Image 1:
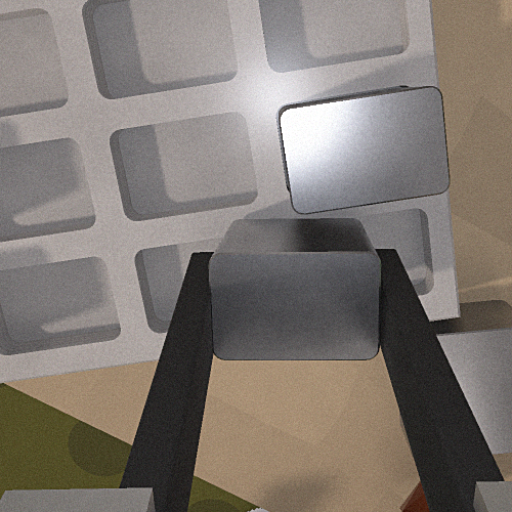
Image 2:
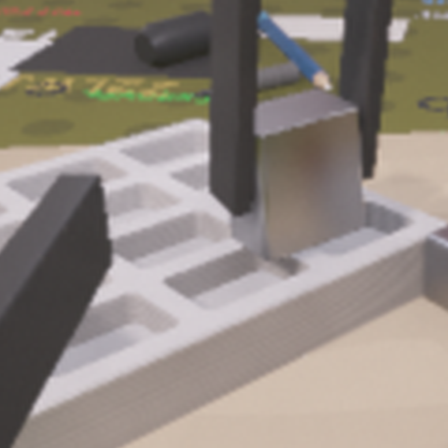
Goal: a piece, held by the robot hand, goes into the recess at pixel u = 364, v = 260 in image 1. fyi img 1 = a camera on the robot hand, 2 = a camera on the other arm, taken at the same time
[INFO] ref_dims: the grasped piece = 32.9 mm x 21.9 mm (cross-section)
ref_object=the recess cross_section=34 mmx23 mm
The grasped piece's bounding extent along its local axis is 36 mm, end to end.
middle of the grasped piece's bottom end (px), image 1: x=296, y=261
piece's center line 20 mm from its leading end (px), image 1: x=295, y=283
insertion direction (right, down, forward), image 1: [0.00, -0.22, 0.97]
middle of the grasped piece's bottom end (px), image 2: x=298, y=231
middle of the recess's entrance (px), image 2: x=351, y=227
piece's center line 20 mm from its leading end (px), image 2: x=293, y=166
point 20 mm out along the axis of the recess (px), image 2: x=350, y=163
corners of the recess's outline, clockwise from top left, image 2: x=281, y=232, x=366, y=199, x=420, y=221, x=334, y=258
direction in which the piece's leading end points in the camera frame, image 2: [0.03, 0.93, 0.37]
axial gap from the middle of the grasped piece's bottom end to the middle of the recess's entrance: 3.2 mm
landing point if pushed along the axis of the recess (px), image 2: x=298, y=242
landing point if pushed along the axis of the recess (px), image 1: x=295, y=258

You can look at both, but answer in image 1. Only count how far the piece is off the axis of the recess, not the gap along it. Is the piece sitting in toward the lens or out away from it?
in

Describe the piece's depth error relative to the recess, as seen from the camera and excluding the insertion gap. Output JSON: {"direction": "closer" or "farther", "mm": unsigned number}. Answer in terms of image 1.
{"direction": "closer", "mm": 6.3}

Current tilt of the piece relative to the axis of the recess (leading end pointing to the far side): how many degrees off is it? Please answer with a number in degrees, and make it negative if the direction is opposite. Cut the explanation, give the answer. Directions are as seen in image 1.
1.6

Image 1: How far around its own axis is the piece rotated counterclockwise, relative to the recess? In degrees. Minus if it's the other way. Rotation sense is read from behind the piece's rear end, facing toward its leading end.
-7.7

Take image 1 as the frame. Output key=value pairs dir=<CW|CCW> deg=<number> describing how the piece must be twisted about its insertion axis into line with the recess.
dir=CCW deg=7.7

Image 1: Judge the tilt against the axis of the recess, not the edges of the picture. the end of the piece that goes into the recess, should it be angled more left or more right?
left

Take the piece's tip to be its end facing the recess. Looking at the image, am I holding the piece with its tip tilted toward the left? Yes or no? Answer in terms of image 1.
No

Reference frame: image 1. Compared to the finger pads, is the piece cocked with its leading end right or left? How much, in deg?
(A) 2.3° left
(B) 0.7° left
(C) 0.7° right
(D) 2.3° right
D
